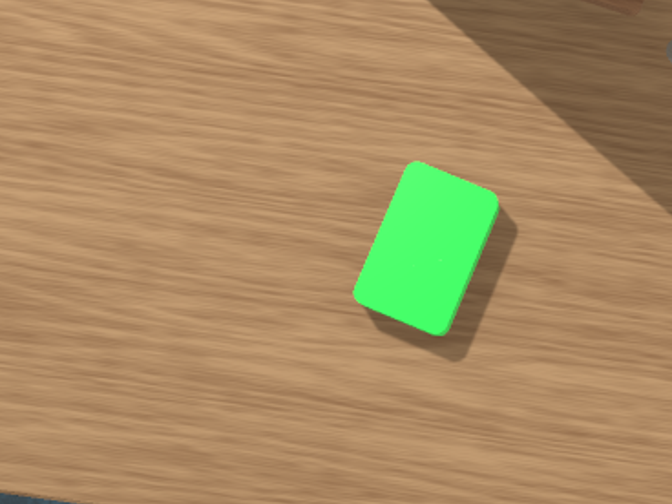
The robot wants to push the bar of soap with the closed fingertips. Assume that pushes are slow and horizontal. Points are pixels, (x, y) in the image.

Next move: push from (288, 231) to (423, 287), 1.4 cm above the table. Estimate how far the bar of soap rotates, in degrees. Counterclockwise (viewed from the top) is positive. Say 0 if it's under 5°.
36
